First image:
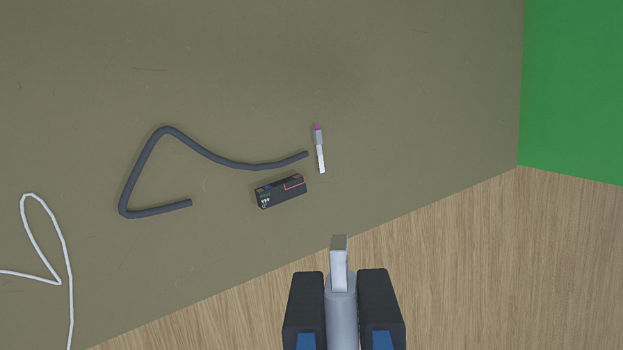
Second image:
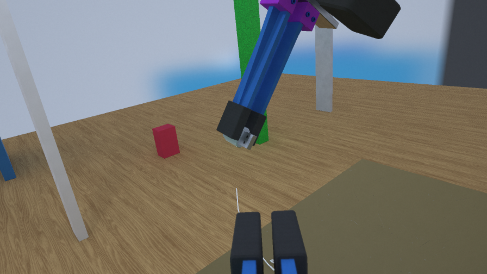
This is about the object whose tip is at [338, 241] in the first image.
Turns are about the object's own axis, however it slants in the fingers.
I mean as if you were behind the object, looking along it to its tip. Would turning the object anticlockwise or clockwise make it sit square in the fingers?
clockwise
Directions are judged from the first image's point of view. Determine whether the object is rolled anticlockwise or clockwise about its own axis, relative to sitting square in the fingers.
clockwise
